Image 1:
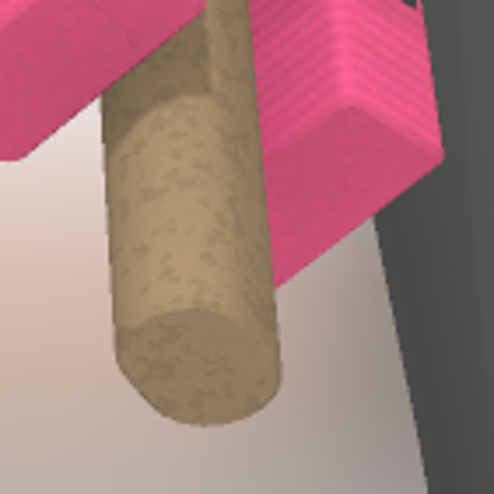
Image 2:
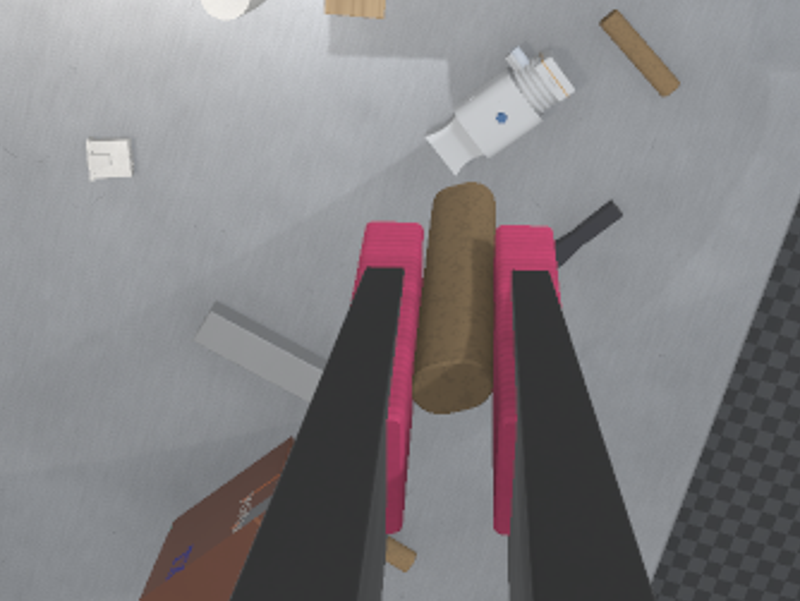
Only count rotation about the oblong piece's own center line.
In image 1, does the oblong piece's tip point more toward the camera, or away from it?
toward
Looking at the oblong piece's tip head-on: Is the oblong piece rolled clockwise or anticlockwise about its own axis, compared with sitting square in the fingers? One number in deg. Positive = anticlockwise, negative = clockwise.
-18
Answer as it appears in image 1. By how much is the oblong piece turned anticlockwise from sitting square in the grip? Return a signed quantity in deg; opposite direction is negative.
-18
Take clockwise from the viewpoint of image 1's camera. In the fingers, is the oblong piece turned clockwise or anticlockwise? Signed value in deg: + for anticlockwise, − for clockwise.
-18
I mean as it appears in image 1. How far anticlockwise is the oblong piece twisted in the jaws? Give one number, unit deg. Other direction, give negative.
-18
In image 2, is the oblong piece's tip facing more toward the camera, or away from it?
away
